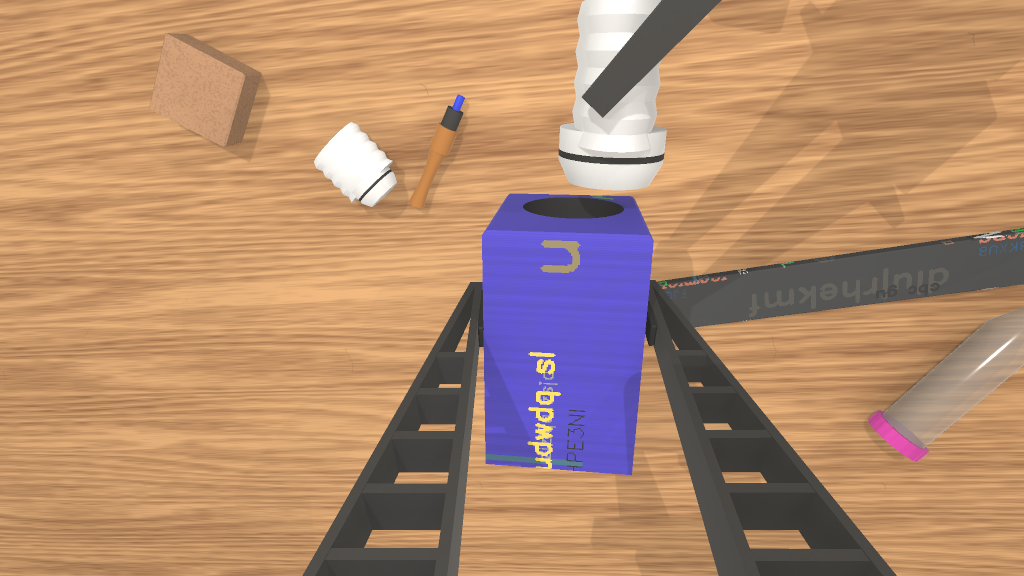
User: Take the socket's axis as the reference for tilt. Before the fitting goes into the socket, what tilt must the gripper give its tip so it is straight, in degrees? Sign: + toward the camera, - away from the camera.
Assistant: +2°

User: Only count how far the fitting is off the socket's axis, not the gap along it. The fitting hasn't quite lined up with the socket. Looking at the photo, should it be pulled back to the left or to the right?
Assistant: It should be pulled back to the left.

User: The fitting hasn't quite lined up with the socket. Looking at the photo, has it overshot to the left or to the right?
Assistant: It has overshot to the right.

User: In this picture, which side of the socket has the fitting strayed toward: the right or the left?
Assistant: It has strayed toward the right.
